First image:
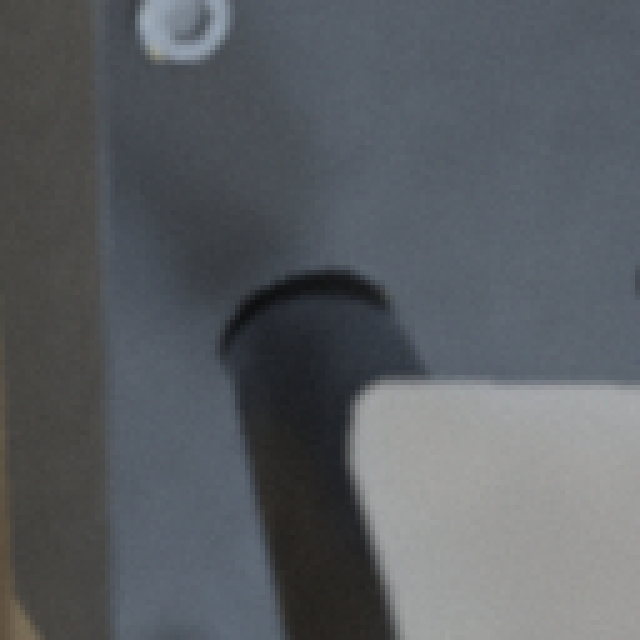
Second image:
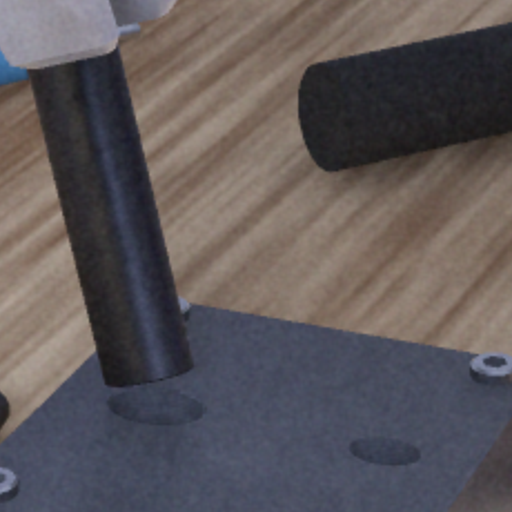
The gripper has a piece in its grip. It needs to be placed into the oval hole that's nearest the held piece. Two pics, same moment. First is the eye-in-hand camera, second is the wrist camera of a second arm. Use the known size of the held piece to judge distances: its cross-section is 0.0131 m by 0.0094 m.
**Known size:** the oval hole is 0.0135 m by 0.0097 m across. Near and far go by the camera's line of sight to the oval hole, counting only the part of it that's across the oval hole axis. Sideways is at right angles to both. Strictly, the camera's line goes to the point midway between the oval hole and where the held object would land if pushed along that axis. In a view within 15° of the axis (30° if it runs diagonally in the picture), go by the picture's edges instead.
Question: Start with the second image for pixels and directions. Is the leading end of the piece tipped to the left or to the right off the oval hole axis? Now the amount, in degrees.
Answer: Right, 12 degrees
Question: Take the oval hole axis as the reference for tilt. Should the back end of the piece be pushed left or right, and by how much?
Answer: Right, 12°
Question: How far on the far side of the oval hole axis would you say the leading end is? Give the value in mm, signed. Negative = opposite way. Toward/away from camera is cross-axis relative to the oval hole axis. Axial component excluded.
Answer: 0.4
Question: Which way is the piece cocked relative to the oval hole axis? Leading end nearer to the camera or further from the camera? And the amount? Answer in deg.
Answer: Nearer, 18 degrees
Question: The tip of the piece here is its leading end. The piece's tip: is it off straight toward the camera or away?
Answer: Toward, by 18°.
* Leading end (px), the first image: [322, 361]
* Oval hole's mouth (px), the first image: [309, 334]
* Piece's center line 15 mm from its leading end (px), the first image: [345, 426]
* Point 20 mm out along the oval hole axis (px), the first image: [438, 460]
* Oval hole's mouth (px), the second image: [156, 405]
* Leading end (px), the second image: [149, 376]
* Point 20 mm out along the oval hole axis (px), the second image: [154, 269]
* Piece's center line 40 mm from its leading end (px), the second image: [77, 77]
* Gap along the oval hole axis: 4.3 mm
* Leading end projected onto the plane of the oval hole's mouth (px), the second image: [150, 404]
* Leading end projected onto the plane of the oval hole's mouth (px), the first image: [296, 336]
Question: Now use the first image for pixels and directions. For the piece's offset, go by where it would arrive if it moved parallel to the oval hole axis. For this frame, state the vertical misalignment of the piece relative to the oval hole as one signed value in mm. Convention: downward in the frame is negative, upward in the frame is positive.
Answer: -0.7 mm
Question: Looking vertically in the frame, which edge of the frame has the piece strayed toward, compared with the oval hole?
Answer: The bottom edge
